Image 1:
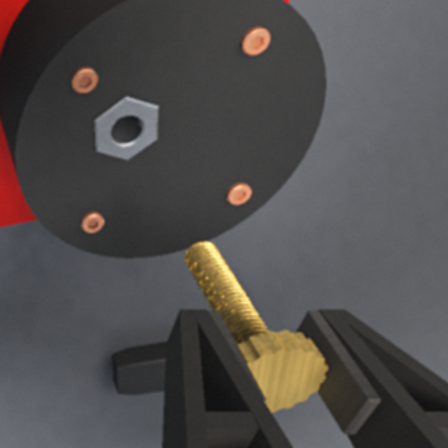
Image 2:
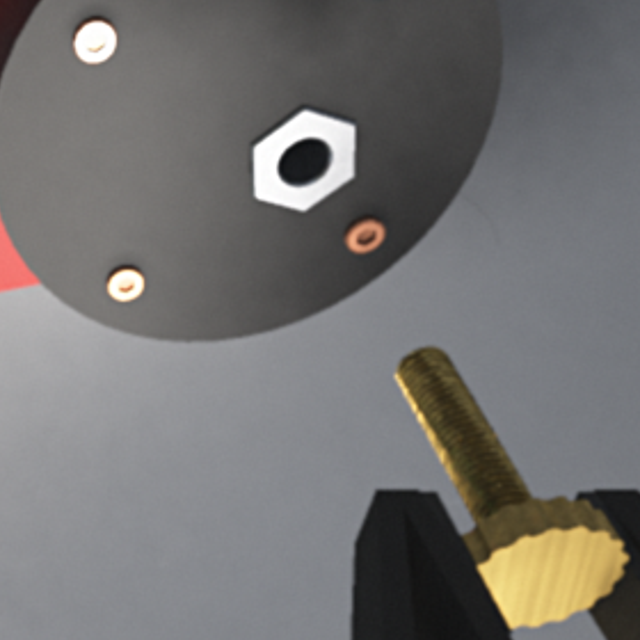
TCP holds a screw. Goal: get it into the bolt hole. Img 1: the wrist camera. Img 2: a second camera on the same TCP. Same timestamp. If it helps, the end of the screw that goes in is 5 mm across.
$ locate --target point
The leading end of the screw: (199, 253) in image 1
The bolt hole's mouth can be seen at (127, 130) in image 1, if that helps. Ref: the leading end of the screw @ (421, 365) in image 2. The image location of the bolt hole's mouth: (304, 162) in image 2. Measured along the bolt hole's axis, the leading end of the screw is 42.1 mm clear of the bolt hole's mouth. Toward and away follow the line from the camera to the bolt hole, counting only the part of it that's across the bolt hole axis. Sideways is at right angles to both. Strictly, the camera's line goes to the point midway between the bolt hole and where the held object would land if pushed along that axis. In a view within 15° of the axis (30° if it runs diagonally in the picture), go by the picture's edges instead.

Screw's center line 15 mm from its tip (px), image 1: (237, 317)
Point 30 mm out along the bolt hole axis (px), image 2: (380, 297)
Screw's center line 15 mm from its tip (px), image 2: (481, 471)
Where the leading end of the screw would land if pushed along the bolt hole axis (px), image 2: (305, 160)
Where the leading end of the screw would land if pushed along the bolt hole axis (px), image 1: (126, 132)
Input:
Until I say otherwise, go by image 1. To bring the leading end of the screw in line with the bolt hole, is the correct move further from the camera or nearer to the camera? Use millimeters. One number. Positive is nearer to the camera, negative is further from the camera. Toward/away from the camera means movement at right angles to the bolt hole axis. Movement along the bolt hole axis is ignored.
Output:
+0.3
